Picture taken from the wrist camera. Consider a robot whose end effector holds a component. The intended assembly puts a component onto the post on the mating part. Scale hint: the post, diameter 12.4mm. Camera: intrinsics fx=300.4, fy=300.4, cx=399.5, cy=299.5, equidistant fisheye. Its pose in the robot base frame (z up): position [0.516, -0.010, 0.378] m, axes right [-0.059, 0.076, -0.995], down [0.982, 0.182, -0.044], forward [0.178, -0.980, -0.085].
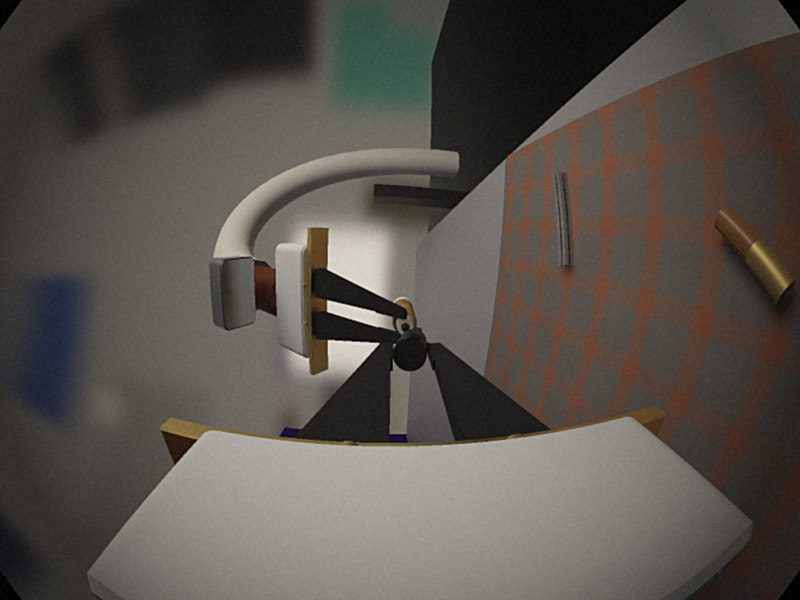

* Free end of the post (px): x=405, y=330
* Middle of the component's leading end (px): x=413, y=342
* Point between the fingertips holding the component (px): x=409, y=346
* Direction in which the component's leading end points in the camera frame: [0.09, -0.01, 1.00]
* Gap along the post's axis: 20.9 mm
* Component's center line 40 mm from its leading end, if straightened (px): x=418, y=368
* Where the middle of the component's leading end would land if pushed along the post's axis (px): x=411, y=332
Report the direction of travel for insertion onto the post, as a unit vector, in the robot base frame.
[0.00, -1.00, -0.06]
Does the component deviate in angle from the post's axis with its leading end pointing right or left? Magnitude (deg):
Right, 4°
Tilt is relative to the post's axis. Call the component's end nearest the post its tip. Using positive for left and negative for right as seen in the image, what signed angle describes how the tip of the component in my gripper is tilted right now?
-4°
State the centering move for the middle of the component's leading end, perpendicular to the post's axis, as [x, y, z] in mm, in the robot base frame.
[-1.2, -0.2, 3.8]
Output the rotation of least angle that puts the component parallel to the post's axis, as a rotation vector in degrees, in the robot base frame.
[-7, 1, -10]
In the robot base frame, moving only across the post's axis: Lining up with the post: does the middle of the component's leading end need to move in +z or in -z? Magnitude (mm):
+z, 3.8 mm
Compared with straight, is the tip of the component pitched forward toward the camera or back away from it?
The tip is pitched back away from the camera.
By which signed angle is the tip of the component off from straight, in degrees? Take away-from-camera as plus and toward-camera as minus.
+11°
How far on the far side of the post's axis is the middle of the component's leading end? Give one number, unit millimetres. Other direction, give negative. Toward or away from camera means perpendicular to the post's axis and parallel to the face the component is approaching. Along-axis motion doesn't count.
+2.1
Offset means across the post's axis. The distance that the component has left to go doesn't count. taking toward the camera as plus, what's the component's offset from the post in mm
-2.1 mm
